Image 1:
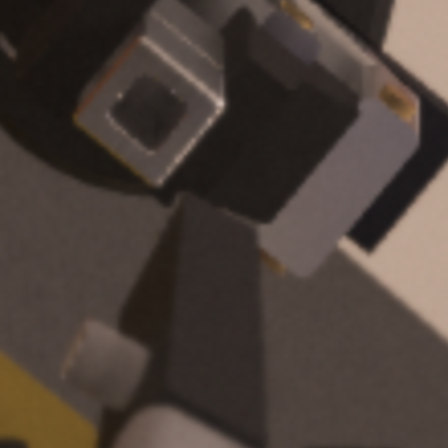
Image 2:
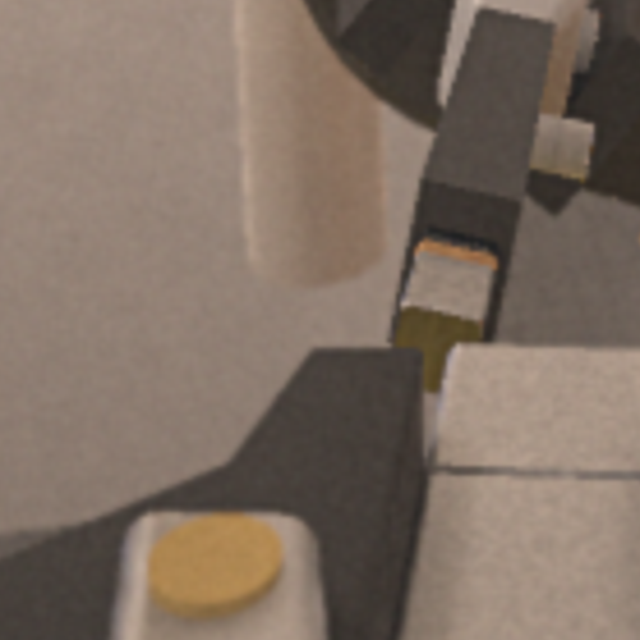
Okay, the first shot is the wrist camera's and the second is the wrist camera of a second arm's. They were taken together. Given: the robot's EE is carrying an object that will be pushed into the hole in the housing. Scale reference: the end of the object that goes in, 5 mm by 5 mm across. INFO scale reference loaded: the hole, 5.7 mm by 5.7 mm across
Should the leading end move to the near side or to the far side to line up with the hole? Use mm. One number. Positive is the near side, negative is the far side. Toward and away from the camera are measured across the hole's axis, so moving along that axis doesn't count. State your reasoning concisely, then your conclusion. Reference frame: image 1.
Image 1: leading end at [193, 226], hole at [148, 112]
Image 2: leading end at [434, 352], hole at [552, 447]
Let g be the gap along the axis, d the offset away from image 1's camera, and s the offset to the right in image 1
s ≈ 5.0 mm
In image 1 it looks 8.6 mm out along the axis: 0.3 g + 0.95 d - 0.06 s = 8.6
In image 2 it looks 4.1 mm out along the axis: 0.52 g - 0.74 d + 0.42 s = 4.1
Solving: g = 11.9 mm, d = 5.6 mm
So: 5.6
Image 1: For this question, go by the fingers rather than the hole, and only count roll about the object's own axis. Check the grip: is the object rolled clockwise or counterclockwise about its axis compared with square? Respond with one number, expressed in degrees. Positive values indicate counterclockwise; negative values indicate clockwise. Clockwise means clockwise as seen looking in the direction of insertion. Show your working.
Across its leading end, its midline runs from [167, 212] to [218, 241]
Square in the fingers, that would run from [163, 225] to [222, 227]
So it's rolled about 27° clockwise
So: -27
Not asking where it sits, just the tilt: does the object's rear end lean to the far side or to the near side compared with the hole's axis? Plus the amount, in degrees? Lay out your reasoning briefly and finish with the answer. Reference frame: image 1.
If it were straight, the object would be seen about 22° from end-on
It's seen about 20° from end-on
Its rear end leans 22 - 20 = 2° to the near side, so its leading end points to the far side
So: near side, 2°
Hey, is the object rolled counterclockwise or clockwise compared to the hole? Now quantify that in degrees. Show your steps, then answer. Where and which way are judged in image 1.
Across its leading end, its midline runs from [167, 212] to [218, 241]
Matched to the hole, that would run from [170, 208] to [215, 245]
So it's rolled about 11° counterclockwise
So: counterclockwise, 11°
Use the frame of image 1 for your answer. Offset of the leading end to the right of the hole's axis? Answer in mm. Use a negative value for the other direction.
5.0
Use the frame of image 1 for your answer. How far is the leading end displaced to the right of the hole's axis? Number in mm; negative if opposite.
5.0
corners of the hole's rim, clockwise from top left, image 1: [144, 69], [190, 108], [152, 155], [105, 116]
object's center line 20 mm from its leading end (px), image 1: [185, 331]
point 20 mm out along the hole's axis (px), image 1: [135, 191]
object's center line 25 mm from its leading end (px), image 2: [482, 162]
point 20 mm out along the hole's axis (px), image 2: [567, 254]
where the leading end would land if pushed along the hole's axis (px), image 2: [406, 479]
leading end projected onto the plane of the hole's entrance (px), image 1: [195, 177]
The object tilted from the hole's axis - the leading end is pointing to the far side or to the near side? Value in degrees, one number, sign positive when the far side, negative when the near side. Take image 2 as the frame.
1
